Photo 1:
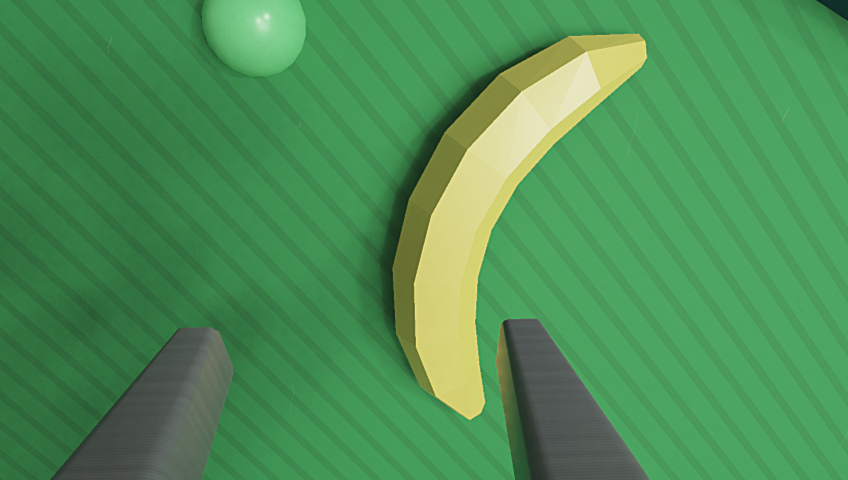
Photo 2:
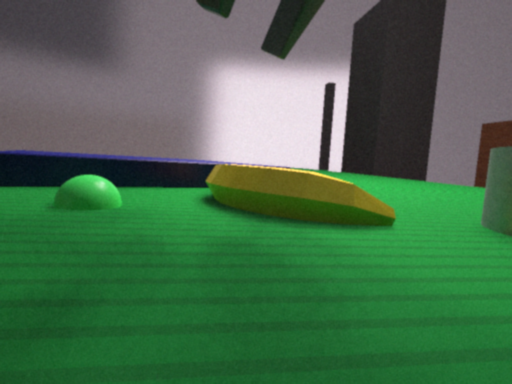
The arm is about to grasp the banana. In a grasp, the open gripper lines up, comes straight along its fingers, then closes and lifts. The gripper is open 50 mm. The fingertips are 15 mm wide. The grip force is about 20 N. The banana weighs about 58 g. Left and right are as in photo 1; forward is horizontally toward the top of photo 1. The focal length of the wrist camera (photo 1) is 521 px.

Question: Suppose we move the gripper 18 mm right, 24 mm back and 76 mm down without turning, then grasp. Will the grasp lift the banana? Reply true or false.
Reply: true
